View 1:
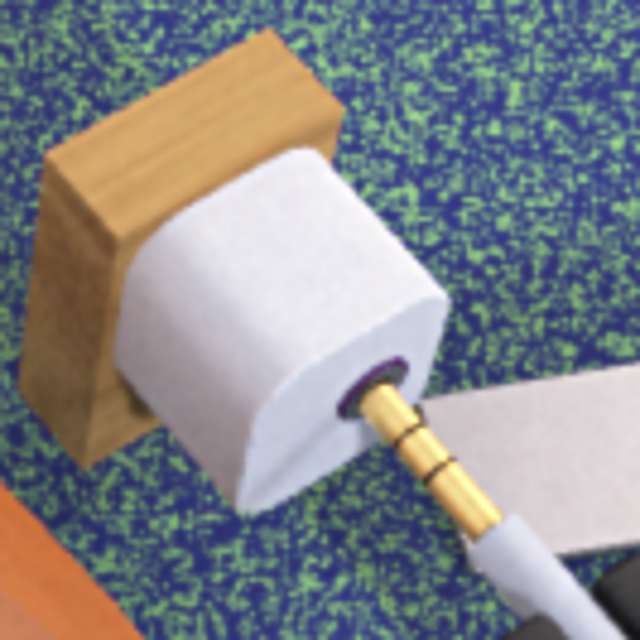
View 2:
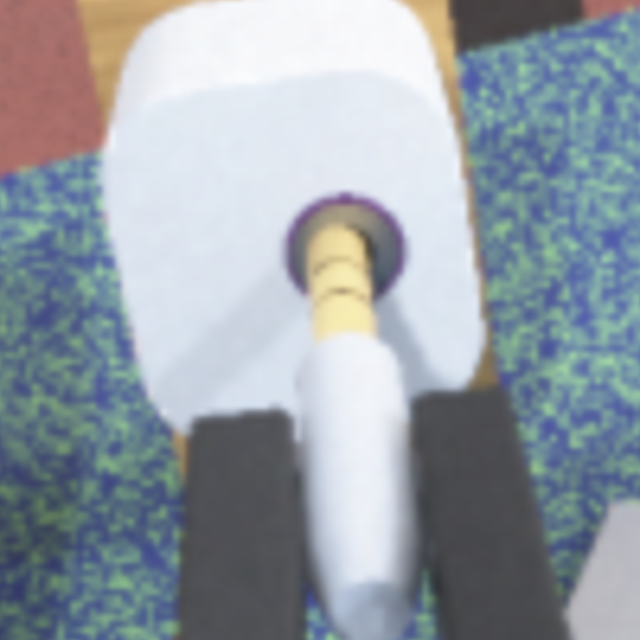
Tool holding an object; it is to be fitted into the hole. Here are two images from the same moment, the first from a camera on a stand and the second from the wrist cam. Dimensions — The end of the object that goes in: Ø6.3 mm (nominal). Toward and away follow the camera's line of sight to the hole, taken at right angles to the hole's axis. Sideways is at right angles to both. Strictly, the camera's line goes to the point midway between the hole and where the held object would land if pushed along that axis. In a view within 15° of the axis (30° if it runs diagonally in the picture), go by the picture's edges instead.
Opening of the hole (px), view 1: (374, 391)
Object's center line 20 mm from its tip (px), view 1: (452, 488)
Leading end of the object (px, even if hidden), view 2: (336, 250)
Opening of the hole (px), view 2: (345, 253)
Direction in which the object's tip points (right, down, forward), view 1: [-0.56, -0.72, 0.41]
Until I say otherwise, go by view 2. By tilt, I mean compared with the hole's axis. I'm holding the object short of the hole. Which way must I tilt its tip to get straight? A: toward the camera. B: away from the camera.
B
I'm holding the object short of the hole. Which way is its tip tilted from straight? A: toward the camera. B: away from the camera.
A
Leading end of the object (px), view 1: (371, 393)
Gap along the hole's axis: 0.2 mm
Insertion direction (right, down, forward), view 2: [-0.15, -0.39, 0.91]
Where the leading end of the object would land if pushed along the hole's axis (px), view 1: (370, 392)
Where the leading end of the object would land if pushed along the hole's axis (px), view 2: (335, 249)
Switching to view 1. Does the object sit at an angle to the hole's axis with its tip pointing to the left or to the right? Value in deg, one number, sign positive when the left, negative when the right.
-1
